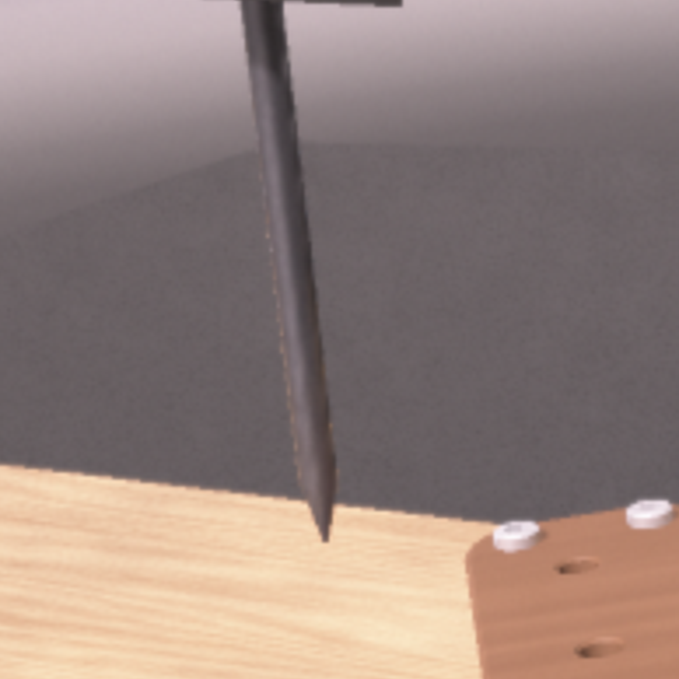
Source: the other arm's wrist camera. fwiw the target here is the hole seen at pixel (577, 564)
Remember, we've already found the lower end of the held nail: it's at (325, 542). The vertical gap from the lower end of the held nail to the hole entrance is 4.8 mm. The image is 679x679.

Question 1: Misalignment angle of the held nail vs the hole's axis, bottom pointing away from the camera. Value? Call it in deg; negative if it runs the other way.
-9

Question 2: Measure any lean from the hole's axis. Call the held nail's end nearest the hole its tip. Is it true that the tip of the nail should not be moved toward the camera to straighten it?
Yes

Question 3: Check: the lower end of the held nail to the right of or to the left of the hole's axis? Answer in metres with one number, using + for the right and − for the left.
-0.023

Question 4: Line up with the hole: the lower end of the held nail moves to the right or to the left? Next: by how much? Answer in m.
0.023 m right

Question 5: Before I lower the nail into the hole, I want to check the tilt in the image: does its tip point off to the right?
No

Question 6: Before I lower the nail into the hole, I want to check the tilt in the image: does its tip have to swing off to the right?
Yes
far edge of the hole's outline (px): (575, 557)
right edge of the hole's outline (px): (598, 561)
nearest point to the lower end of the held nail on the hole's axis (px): (568, 515)
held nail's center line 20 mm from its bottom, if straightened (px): (271, 323)
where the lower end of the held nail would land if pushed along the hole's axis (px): (337, 591)
